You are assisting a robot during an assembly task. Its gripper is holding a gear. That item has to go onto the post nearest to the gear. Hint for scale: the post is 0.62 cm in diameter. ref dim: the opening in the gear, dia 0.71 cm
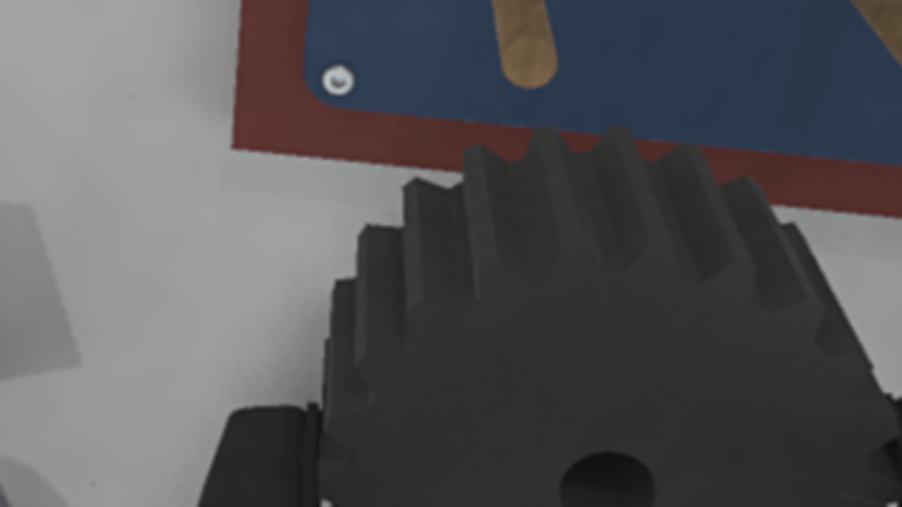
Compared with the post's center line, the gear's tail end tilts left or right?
Right

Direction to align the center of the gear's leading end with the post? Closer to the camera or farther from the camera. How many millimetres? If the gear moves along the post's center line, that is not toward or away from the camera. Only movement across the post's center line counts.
5.6 mm closer

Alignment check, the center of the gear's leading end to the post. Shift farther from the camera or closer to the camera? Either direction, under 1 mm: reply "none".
Closer
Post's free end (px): [529, 62]
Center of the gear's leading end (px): [575, 346]
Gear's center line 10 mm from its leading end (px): [595, 438]
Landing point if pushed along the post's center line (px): [531, 107]
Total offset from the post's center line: 5.7 mm
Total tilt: 2 degrees
